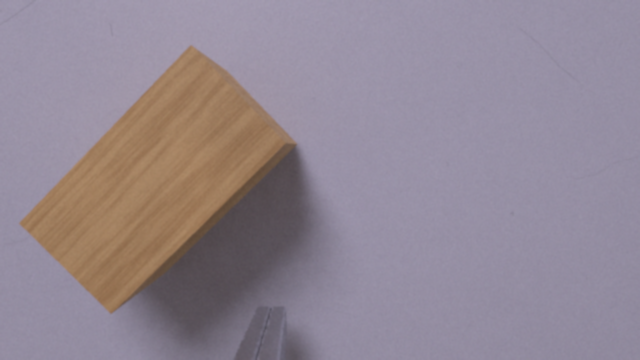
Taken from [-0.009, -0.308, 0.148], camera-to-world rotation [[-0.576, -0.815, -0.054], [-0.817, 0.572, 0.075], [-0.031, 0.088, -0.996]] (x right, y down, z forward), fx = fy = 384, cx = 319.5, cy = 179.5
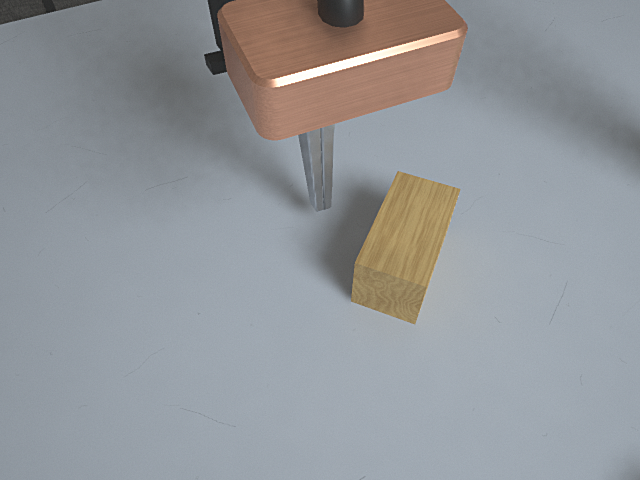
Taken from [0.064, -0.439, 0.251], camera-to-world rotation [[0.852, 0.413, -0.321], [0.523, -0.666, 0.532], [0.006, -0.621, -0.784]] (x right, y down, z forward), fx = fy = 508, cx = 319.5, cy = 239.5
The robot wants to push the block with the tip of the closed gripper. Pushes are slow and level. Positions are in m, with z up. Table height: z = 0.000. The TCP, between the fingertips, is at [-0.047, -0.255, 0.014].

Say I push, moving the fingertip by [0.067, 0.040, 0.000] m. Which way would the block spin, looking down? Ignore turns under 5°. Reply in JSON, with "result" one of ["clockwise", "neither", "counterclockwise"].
{"result": "clockwise"}
